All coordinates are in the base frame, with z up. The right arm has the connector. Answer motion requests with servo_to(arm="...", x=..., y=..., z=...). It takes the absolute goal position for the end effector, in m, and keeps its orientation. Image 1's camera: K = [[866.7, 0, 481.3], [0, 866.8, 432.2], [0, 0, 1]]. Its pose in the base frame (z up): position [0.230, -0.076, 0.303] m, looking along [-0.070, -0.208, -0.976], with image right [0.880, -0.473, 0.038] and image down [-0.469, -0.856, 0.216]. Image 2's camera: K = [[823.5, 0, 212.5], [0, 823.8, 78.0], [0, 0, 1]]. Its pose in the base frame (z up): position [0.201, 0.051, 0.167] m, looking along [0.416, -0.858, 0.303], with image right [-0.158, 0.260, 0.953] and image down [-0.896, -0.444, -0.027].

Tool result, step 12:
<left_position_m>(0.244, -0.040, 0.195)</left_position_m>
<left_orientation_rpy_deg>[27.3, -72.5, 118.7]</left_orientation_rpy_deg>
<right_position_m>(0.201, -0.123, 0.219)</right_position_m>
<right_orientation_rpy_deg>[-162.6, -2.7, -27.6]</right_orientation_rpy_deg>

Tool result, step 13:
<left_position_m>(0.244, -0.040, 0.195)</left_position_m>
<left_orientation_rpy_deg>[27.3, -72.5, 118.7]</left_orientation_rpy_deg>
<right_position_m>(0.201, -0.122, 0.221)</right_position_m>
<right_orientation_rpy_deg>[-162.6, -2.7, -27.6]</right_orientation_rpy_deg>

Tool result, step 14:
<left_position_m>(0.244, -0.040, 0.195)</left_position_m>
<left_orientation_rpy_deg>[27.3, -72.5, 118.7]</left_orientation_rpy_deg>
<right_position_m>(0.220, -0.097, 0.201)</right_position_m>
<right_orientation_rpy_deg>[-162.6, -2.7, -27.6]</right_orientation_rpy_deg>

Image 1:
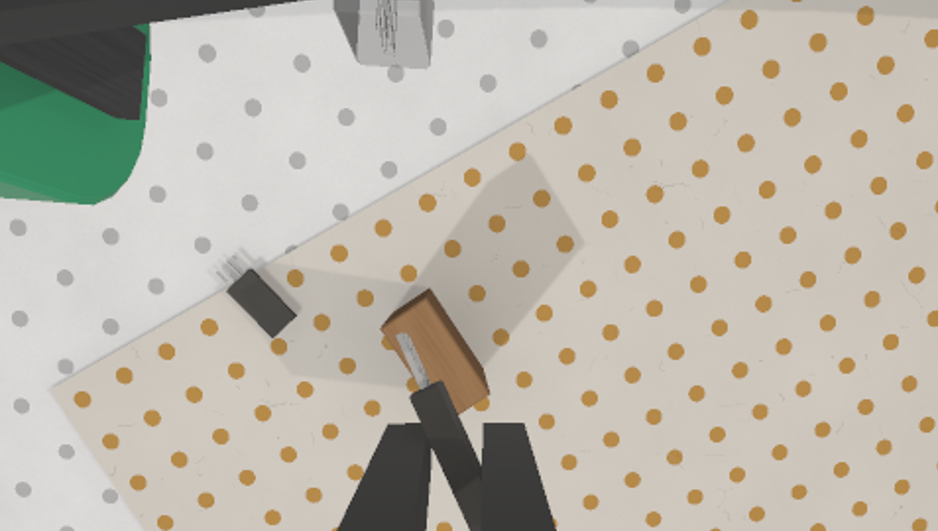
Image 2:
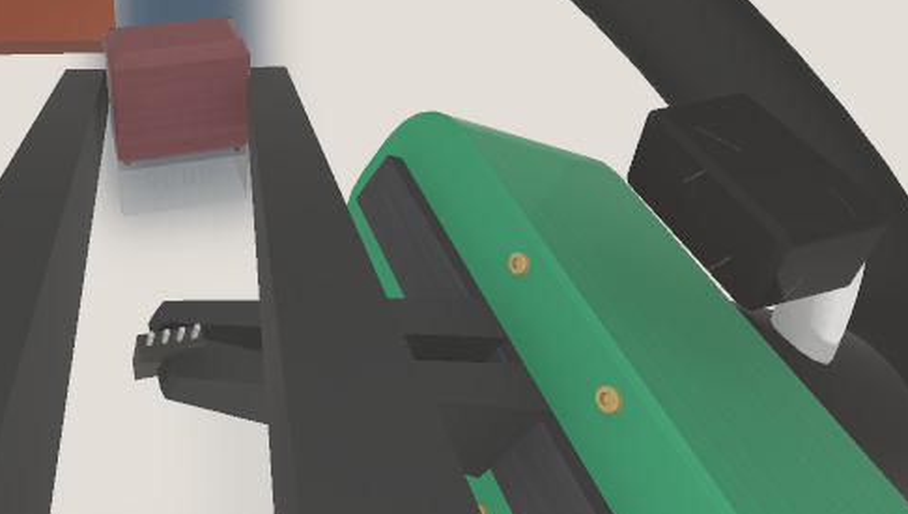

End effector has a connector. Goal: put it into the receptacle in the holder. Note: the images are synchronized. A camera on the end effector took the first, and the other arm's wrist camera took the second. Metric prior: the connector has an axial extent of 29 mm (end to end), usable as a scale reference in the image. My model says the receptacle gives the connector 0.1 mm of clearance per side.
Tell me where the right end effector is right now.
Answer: (0.220, -0.097, 0.201)

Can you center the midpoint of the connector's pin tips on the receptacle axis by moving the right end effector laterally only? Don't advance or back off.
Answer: servo_to(arm="right", x=0.217, y=-0.095, z=0.202)
